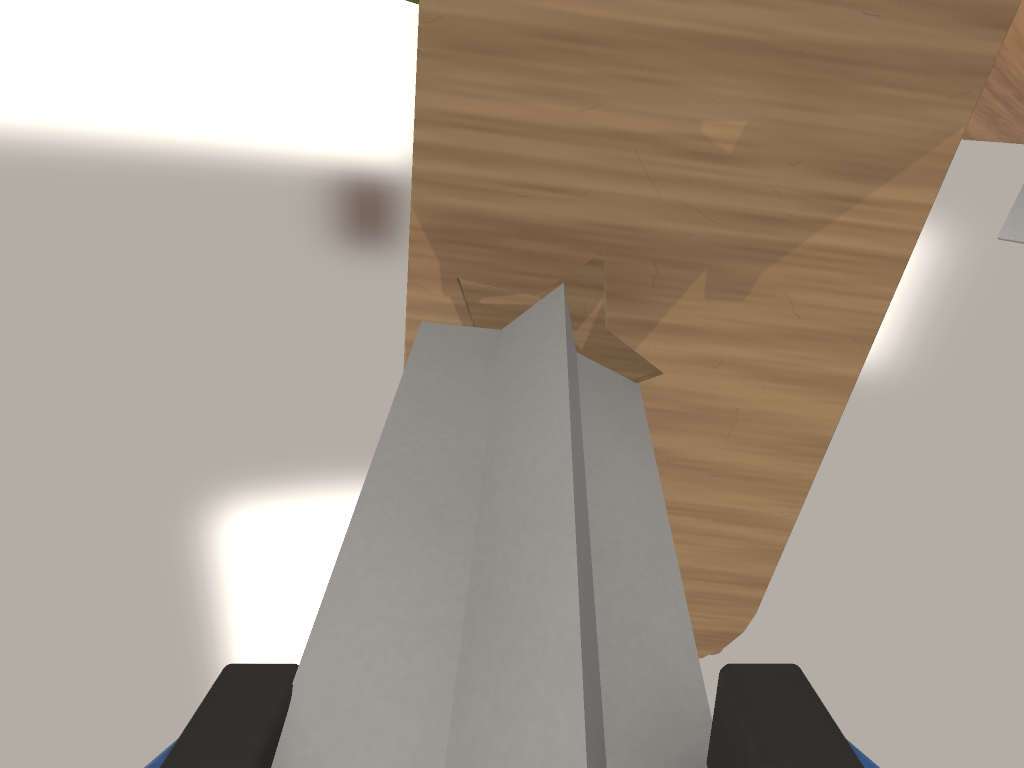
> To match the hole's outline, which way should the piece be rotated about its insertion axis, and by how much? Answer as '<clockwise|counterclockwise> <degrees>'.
clockwise 7
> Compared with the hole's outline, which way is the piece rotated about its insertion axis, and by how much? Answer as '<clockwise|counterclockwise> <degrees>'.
counterclockwise 7
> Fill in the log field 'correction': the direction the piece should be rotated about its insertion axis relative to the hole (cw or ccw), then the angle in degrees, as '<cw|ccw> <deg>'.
cw 7
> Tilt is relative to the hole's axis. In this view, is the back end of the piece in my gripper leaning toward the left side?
Yes
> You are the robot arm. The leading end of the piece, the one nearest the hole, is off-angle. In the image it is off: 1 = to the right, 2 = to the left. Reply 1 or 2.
1
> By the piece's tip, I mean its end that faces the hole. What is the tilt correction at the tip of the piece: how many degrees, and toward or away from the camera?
13° away from the camera
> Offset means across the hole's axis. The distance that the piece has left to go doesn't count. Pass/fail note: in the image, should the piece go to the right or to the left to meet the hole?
To the right
